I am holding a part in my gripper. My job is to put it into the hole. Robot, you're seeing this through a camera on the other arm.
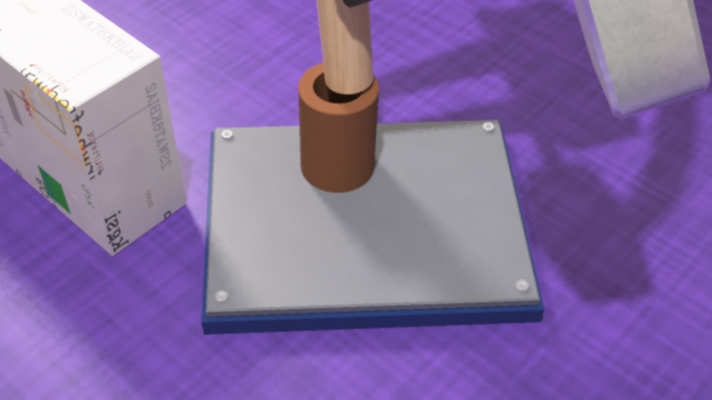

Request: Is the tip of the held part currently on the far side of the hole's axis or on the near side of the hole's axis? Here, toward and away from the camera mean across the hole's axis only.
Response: far side
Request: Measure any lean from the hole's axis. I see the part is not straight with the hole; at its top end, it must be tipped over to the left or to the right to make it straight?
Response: It must be tipped to the right.
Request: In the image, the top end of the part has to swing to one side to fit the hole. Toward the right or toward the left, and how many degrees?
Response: Toward the right, 5°
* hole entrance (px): [338, 86]
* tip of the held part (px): [349, 77]
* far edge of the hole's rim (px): [339, 69]
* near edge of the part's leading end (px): [349, 93]
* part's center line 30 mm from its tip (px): [343, 7]
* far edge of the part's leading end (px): [349, 62]
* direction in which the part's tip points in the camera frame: [0.08, 0.62, 0.78]
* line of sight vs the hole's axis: 49°
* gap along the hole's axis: 2 mm
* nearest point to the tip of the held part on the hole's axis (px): [338, 82]
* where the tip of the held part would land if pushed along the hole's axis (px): [349, 81]
